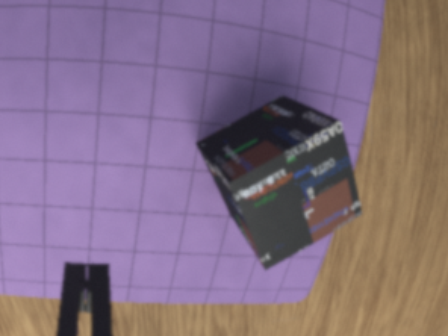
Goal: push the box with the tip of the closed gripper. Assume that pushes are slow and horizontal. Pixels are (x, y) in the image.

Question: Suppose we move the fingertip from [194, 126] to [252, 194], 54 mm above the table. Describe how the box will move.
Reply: It slides, and turns counterclockwise by about 25° (seen from above).
